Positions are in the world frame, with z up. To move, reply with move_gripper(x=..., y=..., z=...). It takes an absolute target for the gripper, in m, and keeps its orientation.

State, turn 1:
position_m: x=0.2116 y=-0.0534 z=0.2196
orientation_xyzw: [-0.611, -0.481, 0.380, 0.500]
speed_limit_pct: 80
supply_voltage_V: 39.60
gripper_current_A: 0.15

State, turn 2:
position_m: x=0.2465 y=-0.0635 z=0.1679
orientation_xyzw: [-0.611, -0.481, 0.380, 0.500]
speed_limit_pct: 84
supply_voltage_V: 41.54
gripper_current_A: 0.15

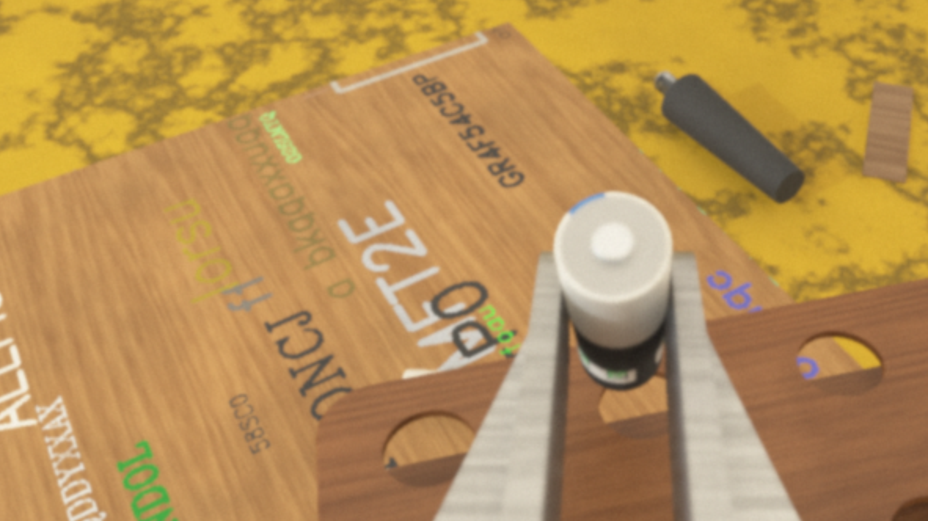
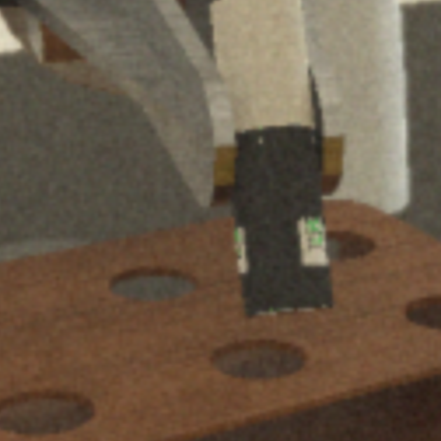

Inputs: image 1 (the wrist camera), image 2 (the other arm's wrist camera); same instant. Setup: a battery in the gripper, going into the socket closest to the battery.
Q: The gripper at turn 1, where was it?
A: x=0.2116 y=-0.0534 z=0.2196
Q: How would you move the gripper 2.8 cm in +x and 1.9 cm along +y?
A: move_gripper(x=0.2745, y=-0.0445, z=0.1679)
